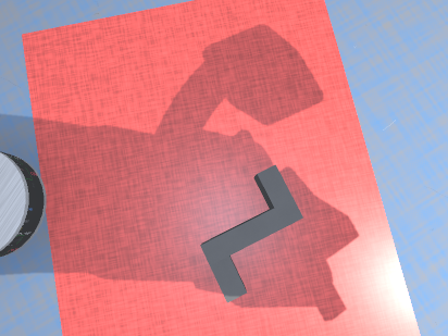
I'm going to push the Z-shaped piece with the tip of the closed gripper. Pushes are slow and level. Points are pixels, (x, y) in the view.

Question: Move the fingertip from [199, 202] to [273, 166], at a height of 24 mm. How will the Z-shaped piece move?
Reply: It slides, and turns clockwise by about 15° (seen from above).
